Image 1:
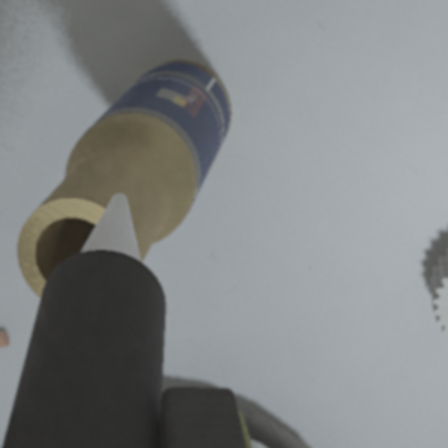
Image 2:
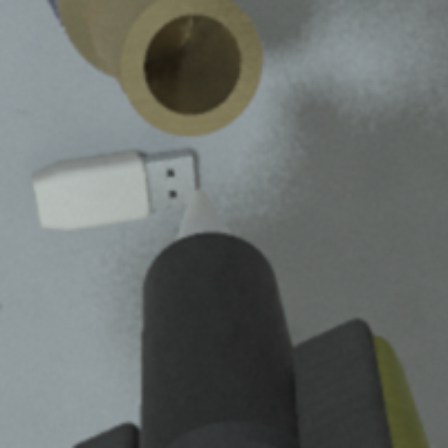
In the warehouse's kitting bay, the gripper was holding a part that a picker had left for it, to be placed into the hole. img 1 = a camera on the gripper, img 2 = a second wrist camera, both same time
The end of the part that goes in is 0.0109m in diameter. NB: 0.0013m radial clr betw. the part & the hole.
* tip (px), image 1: (119, 200)
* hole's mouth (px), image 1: (75, 257)
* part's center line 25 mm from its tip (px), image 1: (106, 283)
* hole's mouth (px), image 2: (193, 66)
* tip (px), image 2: (199, 197)
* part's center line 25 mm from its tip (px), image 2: (208, 274)
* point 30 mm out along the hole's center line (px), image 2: (253, 134)
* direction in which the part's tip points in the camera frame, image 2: [-0.08, -0.50, 0.86]
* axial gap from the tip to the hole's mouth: 8 mm
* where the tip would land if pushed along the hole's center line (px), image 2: (186, 176)
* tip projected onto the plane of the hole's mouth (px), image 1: (131, 183)

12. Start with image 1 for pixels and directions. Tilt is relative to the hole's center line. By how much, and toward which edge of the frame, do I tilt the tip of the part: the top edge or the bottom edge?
6° toward the bottom edge

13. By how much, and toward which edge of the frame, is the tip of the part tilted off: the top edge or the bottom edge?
6° toward the top edge

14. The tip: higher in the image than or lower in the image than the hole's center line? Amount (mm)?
higher, 13 mm

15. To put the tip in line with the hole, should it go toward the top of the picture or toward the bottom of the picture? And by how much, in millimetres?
down, 13 mm

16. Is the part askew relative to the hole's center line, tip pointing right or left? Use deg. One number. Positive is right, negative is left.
-9

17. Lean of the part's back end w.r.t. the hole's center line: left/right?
right

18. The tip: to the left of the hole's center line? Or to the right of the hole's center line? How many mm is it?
right, 9 mm

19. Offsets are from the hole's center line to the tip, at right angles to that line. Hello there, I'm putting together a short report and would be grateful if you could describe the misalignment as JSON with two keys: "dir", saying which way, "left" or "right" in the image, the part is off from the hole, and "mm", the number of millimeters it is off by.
{"dir": "right", "mm": 9}

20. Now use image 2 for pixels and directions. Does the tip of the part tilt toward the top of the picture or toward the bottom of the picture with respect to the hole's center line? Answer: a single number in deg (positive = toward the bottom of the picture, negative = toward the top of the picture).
1
